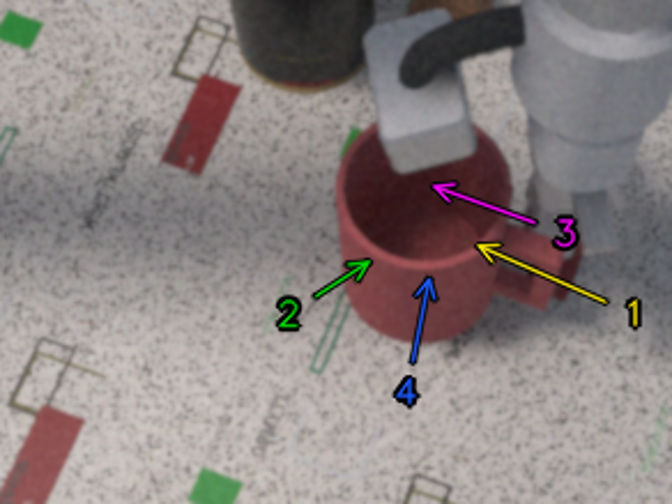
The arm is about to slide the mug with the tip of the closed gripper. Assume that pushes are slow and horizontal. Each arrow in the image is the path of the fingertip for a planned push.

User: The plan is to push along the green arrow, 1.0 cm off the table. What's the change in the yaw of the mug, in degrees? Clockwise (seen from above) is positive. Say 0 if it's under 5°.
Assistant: 17
